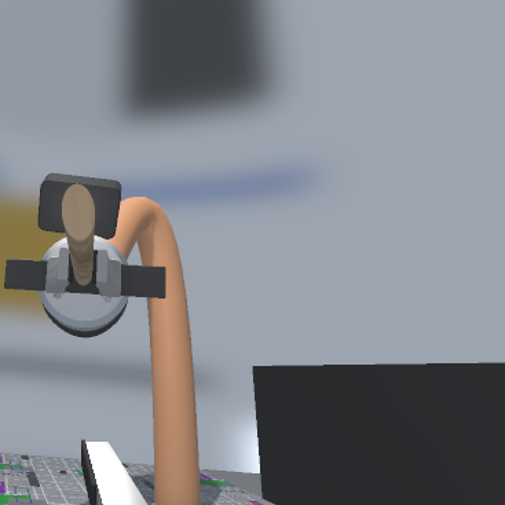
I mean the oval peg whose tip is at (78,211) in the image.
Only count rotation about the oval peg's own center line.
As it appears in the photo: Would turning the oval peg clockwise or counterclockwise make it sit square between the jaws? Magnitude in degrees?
clockwise, 7°

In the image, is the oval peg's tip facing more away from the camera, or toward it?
toward

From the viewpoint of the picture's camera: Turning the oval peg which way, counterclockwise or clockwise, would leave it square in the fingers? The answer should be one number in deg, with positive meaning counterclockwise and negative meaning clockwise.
-7

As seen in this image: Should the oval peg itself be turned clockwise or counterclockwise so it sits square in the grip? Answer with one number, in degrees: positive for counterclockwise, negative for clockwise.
-7
